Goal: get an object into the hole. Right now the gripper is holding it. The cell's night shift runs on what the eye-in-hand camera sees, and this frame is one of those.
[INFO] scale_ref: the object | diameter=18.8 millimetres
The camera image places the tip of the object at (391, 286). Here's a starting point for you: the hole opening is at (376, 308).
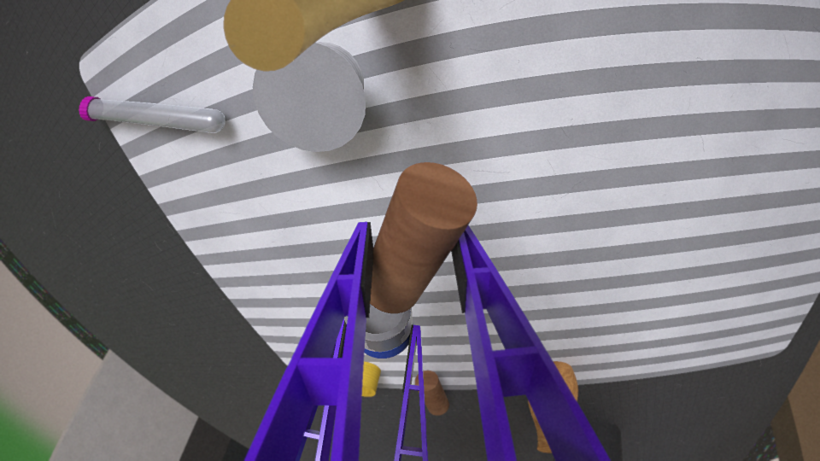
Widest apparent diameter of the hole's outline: 54 px
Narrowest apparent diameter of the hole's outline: 50 px
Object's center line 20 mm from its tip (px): (407, 254)
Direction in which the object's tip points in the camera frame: [-0.26, 0.55, 0.80]
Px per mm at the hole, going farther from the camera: 2.5
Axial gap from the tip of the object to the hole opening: 20.7 mm
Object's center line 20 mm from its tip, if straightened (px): (386, 254)
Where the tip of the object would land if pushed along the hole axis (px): (395, 310)
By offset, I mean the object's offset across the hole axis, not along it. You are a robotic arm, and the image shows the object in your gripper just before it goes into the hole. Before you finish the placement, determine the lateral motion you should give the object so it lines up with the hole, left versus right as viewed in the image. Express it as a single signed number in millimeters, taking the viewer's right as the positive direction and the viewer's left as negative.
-6.3 mm
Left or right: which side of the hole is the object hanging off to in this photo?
right
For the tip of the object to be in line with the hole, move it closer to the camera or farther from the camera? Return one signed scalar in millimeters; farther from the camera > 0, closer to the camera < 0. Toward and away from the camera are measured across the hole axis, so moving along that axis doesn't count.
2.5
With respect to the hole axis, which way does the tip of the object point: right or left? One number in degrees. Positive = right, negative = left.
-17
